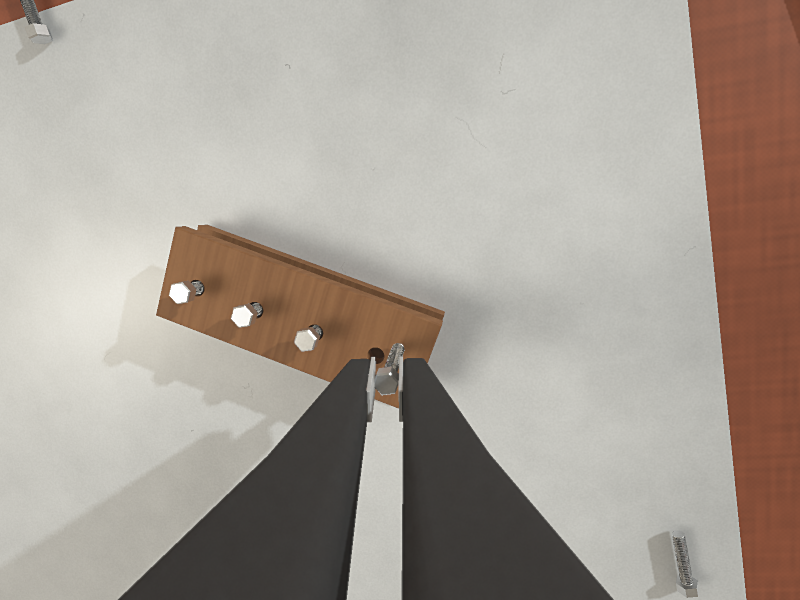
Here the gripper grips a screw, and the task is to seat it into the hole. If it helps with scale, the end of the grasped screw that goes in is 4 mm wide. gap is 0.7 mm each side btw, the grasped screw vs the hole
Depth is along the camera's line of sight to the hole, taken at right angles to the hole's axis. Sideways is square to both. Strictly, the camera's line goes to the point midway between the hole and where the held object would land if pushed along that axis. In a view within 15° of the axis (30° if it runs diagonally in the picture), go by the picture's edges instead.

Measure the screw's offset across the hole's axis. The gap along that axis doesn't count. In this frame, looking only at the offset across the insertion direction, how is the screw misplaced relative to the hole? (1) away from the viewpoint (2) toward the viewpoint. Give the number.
2
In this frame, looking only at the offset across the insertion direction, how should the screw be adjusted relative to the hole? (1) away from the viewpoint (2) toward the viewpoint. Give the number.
1
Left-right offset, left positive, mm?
-4.9 mm
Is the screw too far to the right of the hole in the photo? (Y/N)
Y
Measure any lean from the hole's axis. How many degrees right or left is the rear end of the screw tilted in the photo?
3° right.
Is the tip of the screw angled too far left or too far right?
Too far left
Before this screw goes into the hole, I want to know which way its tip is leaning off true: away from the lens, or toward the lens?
Toward the lens
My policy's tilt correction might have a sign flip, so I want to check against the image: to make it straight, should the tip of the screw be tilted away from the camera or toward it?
The tip should be tilted away from the camera.
